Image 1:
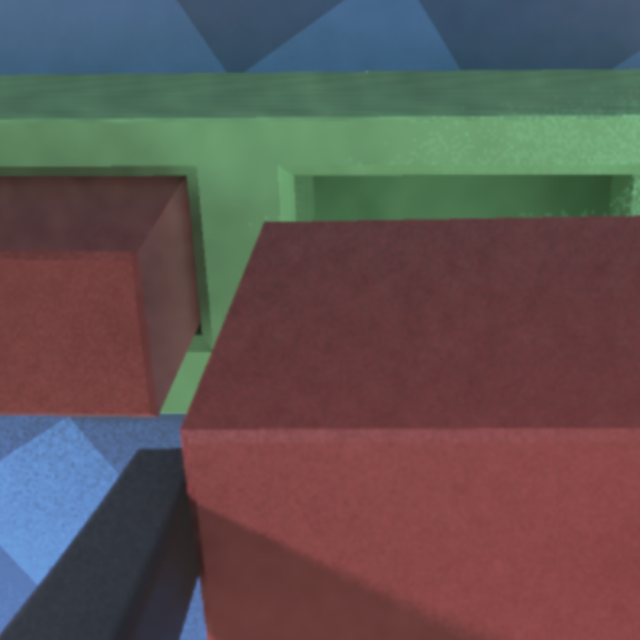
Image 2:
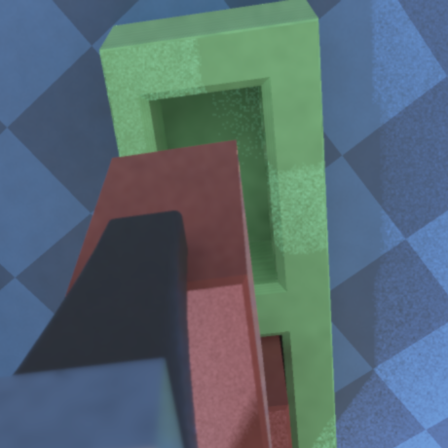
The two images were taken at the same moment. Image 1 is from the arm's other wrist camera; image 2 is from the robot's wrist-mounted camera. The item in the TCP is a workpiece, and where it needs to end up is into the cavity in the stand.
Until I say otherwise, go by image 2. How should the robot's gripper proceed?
Move the workpiece 5.1 mm right and 1.1 mm towards the camera. Then slide it straight in.
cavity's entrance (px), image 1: (460, 263)
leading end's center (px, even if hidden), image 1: (458, 307)
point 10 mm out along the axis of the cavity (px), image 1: (460, 288)
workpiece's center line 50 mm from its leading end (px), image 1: (457, 517)
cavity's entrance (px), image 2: (217, 200)
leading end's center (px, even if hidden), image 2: (192, 260)
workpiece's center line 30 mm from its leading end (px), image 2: (188, 338)
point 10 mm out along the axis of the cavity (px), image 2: (217, 217)
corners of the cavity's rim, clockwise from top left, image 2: (148, 103), (261, 87), (278, 285), (179, 296)
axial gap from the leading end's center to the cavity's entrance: 29.9 mm
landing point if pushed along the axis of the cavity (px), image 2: (195, 204)
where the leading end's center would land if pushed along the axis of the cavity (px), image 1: (458, 228)
